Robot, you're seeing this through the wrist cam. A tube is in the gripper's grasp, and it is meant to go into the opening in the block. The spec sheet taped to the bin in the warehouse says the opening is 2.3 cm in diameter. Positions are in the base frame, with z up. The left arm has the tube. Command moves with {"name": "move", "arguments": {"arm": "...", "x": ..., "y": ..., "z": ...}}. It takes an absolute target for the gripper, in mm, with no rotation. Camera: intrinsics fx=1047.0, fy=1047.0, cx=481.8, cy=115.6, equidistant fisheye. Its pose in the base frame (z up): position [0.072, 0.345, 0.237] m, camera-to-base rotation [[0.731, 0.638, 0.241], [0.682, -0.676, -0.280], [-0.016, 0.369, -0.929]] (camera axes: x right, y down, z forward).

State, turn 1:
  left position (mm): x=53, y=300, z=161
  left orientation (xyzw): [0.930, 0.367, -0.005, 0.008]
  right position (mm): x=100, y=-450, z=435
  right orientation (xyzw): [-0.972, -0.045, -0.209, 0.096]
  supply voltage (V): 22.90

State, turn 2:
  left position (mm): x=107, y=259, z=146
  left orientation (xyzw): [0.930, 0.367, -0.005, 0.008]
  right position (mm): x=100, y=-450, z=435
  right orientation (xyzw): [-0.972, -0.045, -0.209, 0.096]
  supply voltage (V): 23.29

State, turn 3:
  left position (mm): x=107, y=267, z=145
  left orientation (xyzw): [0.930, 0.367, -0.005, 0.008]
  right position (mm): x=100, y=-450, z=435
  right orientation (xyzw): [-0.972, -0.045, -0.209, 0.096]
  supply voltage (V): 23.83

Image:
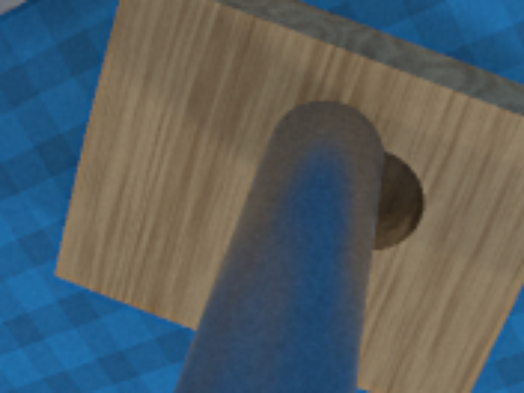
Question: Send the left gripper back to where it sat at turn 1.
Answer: {"name": "move", "arguments": {"arm": "left", "x": 53, "y": 300, "z": 161}}

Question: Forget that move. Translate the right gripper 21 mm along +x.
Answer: {"name": "move", "arguments": {"arm": "right", "x": 121, "y": -450, "z": 435}}

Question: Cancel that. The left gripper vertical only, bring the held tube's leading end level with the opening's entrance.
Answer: {"name": "move", "arguments": {"arm": "left", "x": 107, "y": 267, "z": 144}}
